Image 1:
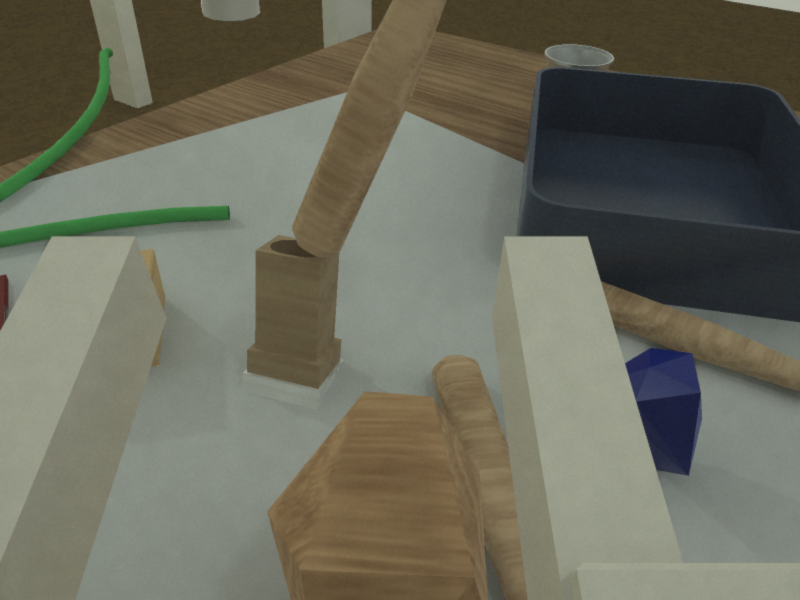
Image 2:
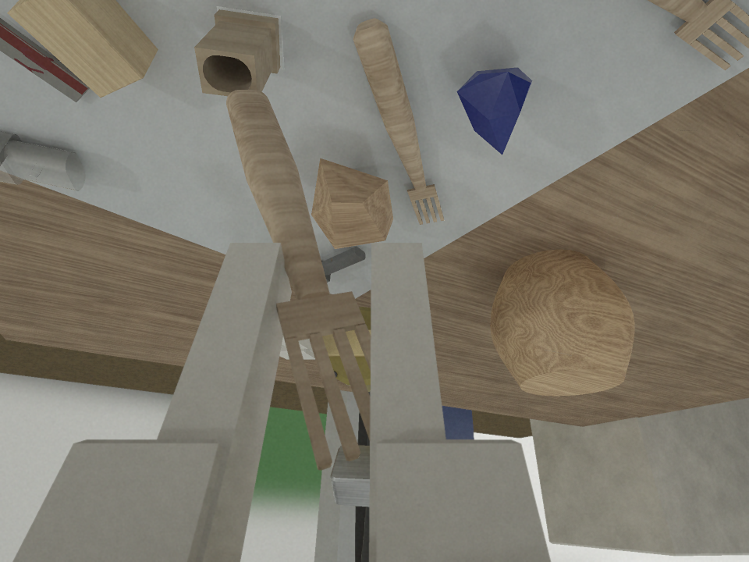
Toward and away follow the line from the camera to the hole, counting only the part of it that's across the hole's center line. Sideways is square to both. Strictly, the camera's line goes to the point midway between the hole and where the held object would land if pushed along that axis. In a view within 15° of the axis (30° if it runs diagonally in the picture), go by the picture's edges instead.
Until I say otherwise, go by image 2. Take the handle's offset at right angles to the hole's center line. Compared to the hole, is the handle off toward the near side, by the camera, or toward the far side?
Toward the far side, 1.9 mm.
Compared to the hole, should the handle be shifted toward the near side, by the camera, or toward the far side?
Toward the near side, 1.9 mm.
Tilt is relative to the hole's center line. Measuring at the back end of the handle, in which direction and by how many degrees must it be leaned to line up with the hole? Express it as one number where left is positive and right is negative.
+17°
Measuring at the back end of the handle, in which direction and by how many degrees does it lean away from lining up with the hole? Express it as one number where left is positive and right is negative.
-17°
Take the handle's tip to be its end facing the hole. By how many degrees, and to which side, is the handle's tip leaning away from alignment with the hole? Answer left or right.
17 degrees, left
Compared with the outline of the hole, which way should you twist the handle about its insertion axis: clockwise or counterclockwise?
Twist it counterclockwise.
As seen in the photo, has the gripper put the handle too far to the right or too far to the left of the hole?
It has put it too far to the right.
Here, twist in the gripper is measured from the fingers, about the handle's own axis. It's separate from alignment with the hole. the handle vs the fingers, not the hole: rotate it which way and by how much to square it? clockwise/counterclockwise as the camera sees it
counterclockwise, 10°
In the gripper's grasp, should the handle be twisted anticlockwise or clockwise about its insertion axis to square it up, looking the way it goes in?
Anticlockwise
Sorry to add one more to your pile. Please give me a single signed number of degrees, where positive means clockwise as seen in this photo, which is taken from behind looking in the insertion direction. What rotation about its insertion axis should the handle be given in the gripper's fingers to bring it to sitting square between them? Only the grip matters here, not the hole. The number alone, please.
-10
